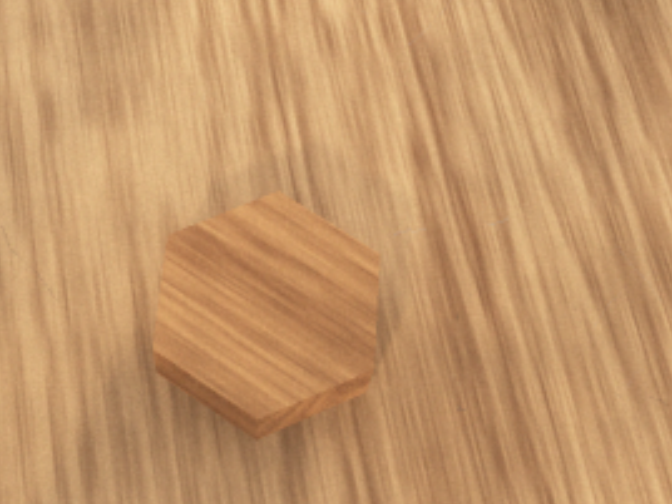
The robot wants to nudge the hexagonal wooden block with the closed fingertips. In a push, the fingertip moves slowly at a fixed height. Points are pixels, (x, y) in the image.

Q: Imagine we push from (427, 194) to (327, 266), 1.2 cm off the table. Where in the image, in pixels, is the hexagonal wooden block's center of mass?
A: (267, 313)

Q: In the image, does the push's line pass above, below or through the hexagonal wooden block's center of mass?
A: Through it

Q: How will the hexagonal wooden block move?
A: It slides along with almost no turn.
